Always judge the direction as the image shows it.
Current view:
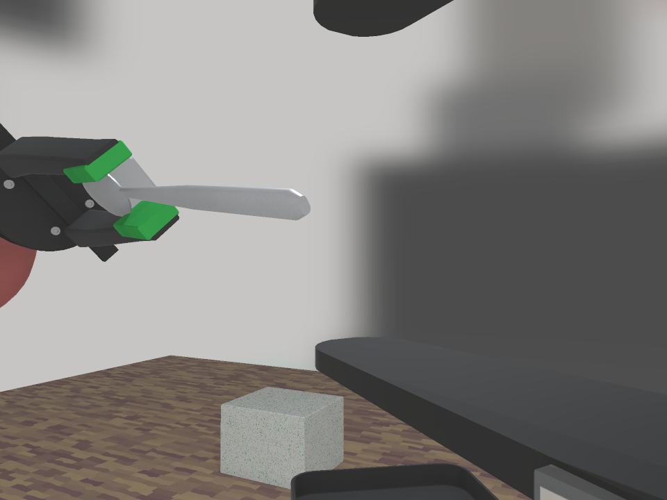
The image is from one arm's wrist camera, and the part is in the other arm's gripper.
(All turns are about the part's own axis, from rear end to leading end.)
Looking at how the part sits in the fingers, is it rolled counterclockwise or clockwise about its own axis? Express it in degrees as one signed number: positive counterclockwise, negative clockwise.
-6.0
